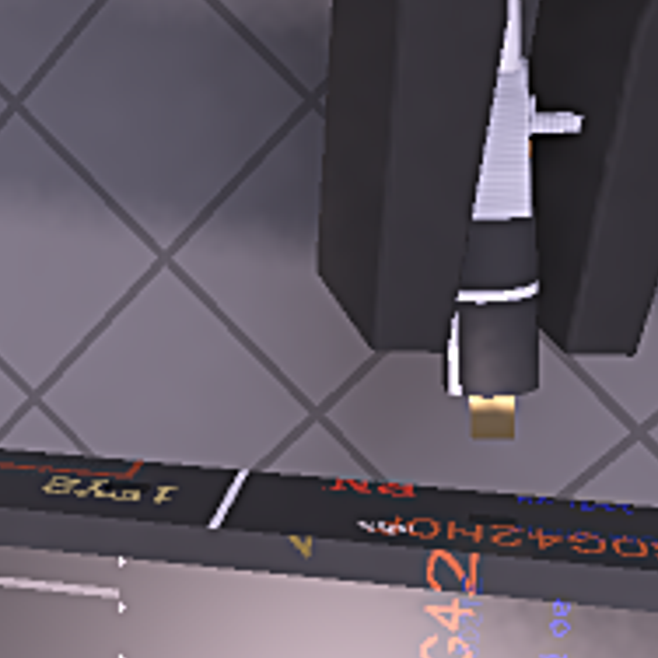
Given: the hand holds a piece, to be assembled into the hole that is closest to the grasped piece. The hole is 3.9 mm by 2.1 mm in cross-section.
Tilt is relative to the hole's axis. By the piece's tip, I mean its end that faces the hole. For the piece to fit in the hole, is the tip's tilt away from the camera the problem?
Yes

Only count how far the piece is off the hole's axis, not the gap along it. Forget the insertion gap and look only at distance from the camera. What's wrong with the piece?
Too far from the camera.

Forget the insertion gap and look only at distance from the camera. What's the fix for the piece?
Move it toward the camera.

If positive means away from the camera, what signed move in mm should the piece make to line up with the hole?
-6.3 mm

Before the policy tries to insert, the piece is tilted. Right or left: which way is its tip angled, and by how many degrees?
Right, 5.7 degrees

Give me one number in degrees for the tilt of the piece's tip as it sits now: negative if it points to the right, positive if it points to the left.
-5.7°
